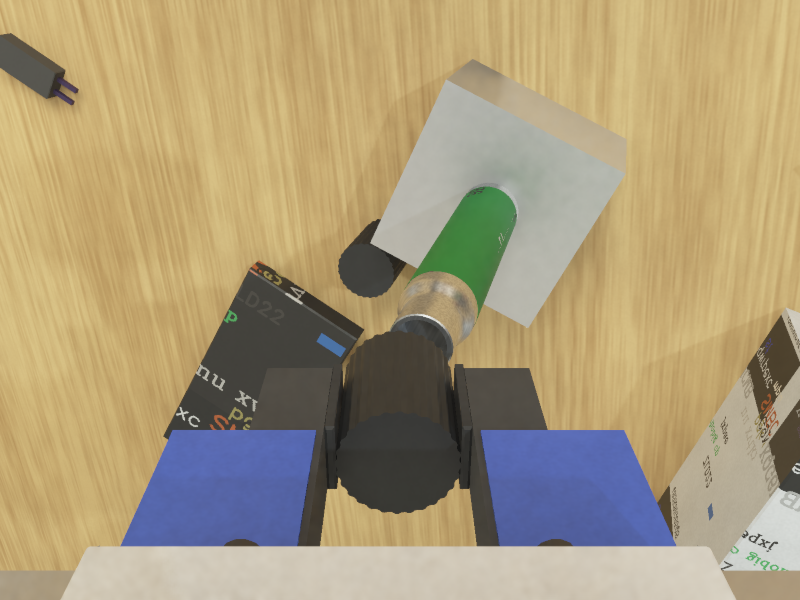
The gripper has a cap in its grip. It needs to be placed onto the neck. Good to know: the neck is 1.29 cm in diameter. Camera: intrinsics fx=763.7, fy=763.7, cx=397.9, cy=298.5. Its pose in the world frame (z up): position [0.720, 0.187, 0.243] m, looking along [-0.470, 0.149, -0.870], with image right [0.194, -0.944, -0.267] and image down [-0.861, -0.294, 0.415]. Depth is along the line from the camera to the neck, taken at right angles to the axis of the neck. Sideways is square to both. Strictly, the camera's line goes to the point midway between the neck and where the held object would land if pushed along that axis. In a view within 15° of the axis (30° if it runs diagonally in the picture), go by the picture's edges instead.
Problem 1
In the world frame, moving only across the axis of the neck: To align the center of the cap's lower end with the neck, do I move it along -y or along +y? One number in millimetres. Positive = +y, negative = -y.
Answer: -1.4
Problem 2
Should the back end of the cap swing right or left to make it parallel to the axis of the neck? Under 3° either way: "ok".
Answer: left
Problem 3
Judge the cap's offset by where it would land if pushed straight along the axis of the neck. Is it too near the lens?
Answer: No
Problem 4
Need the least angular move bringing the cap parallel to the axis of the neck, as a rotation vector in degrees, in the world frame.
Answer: [-15, -3, 0]
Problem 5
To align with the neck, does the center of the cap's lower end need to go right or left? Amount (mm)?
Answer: right, 0.8 mm
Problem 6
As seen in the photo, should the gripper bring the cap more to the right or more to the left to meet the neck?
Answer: It should bring it more to the right.
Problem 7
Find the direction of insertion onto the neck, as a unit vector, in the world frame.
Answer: [0.00, 0.00, -1.00]
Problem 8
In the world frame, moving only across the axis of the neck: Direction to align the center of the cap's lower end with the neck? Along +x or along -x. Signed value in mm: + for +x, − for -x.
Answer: 2.9
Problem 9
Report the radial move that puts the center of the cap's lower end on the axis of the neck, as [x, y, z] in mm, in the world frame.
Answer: [2.9, -1.4, 0.0]
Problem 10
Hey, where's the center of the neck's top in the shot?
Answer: (419, 344)
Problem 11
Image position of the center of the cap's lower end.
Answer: (398, 377)
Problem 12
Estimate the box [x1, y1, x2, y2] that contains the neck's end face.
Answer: [387, 314, 452, 374]
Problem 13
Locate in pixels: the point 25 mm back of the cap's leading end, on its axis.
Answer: (398, 463)
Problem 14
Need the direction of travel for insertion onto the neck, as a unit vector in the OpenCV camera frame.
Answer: [0.27, -0.42, 0.87]
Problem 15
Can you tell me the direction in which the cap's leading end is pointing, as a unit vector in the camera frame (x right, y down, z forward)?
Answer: [0.00, -0.44, 0.90]
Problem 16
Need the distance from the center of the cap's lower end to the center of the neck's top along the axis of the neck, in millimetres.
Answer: 8.4 mm
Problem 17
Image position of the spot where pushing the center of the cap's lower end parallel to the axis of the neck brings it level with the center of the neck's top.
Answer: (409, 355)
